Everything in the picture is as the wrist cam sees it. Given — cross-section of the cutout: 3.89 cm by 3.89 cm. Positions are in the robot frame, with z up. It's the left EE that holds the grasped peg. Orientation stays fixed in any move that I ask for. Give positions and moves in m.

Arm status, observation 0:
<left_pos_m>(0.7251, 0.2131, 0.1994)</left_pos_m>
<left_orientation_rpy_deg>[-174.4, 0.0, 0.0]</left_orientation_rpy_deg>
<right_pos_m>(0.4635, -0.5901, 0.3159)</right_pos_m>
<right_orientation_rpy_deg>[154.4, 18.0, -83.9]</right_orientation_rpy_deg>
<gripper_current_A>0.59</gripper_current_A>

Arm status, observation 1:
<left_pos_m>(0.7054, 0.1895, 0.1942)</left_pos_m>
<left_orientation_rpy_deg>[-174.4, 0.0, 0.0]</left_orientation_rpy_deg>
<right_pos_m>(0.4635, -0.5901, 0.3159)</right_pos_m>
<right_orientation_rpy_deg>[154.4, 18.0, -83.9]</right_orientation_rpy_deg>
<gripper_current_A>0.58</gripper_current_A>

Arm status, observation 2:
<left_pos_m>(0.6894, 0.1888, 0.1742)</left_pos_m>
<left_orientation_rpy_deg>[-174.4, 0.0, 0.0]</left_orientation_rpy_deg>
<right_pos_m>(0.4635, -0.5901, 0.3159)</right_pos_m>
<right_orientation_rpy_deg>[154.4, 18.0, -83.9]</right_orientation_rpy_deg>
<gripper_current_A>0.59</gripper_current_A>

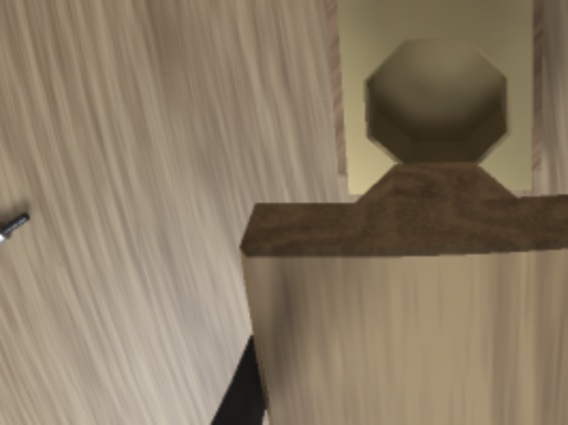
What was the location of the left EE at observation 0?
(0.7251, 0.2131, 0.1994)
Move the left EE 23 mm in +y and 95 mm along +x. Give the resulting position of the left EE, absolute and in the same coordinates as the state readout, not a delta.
(0.7844, 0.2118, 0.1742)
